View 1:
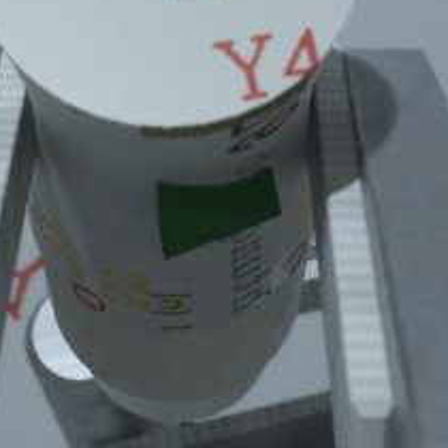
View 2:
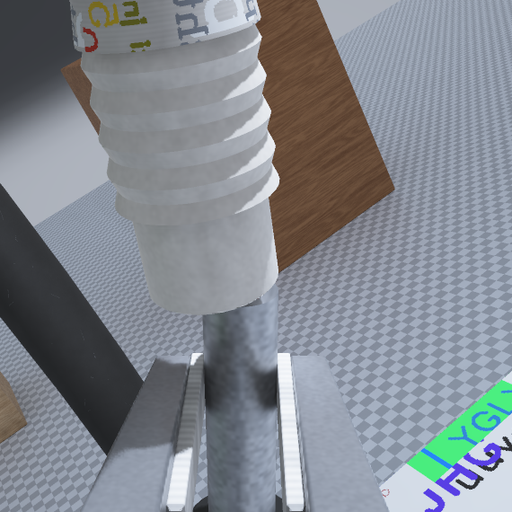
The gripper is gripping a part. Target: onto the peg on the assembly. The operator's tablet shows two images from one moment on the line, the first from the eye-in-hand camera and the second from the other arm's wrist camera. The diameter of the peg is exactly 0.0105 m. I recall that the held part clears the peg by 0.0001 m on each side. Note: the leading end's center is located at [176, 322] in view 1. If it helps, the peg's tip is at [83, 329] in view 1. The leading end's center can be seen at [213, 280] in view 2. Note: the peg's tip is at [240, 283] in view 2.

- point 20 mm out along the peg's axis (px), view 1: [41, 221]
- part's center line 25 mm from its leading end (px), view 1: [174, 214]
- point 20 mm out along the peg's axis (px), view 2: [238, 139]
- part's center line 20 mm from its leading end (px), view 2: [185, 125]
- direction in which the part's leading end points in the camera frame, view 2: [0.13, 0.88, 0.46]
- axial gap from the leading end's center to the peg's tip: 4.1 mm
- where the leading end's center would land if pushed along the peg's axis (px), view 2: [214, 310]
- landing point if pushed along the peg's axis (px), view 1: [182, 342]

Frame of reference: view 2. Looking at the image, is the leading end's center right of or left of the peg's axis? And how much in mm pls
3.4 mm left

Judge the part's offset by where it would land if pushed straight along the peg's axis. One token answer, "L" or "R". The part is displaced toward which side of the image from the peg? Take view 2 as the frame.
L

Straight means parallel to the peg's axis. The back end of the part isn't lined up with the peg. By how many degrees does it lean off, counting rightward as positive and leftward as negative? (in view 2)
-8°

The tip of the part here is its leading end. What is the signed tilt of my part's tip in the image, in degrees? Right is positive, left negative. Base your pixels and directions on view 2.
8°

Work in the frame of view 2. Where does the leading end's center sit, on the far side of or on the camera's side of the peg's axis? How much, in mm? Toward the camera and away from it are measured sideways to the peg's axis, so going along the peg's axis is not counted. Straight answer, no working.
7.9 mm to the camera's side

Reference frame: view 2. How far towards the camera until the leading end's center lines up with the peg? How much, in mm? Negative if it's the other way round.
-7.9

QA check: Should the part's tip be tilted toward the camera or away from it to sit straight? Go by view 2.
The tip should be tilted 5° toward the camera.
